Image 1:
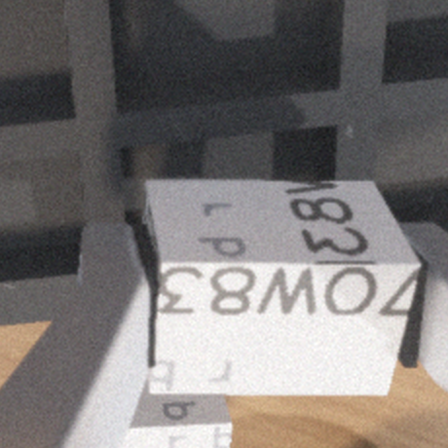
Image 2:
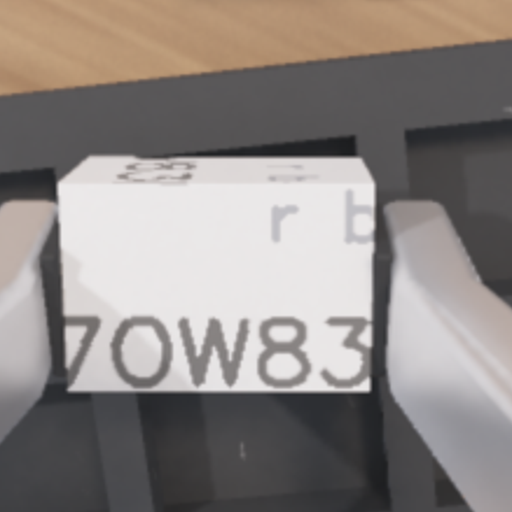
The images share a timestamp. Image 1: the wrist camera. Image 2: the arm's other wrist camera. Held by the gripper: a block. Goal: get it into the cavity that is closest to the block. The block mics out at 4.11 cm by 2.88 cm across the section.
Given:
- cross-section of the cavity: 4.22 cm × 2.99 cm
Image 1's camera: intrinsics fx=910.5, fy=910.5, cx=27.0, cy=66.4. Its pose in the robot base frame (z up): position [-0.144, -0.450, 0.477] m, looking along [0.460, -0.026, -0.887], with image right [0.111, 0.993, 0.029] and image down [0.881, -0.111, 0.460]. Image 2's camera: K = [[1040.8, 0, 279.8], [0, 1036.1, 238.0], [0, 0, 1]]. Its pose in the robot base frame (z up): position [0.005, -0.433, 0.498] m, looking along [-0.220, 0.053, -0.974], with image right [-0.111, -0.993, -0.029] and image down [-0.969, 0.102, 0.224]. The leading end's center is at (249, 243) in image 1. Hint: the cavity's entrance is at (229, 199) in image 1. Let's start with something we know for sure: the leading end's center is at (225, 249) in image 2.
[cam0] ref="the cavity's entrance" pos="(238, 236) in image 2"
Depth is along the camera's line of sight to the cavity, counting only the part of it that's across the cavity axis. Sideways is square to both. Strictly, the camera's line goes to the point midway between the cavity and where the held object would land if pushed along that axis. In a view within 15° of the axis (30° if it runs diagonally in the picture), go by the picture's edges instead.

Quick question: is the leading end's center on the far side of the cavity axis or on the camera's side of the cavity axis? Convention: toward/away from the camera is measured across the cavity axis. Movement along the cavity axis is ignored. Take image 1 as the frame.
far side
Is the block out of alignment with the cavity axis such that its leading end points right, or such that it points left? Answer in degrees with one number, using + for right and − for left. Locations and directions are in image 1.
2
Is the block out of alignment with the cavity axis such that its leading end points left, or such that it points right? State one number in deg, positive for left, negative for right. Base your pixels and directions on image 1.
-2
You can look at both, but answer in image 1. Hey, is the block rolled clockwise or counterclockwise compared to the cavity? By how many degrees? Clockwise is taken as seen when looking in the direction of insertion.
7 deg clockwise
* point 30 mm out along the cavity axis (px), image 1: (268, 302)
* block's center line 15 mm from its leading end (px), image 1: (268, 298)
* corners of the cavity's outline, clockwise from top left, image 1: (119, 148), (338, 124), (331, 247), (128, 268)
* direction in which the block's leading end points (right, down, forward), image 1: [0.00, -0.46, 0.89]
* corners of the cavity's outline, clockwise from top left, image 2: (100, 162), (356, 134), (372, 309), (126, 333)
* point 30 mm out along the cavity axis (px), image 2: (223, 284)
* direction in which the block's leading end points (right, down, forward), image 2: [0.00, -0.22, 0.97]
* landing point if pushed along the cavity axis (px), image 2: (231, 231)
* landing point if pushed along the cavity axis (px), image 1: (234, 203)
